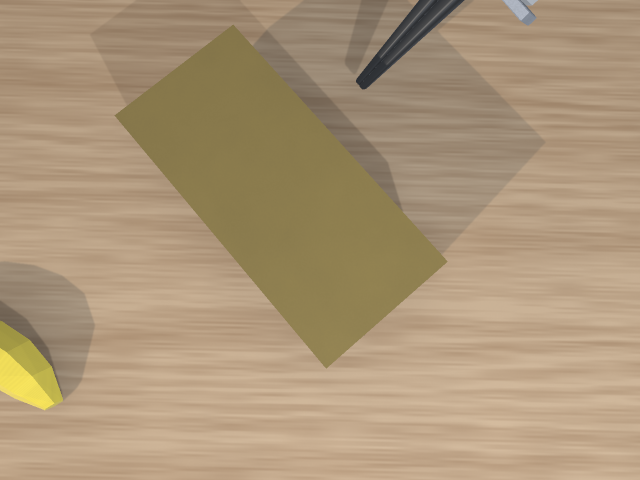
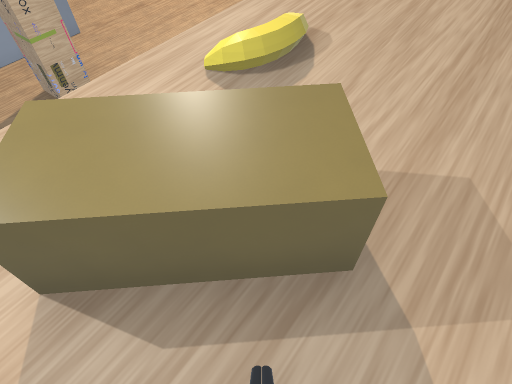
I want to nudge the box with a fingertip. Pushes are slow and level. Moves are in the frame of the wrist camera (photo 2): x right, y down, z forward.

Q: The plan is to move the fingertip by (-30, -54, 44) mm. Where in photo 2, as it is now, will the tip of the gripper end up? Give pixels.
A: (207, 232)

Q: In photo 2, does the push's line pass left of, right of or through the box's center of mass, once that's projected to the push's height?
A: Through it

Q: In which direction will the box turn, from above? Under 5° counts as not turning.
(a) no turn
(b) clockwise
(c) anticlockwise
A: a
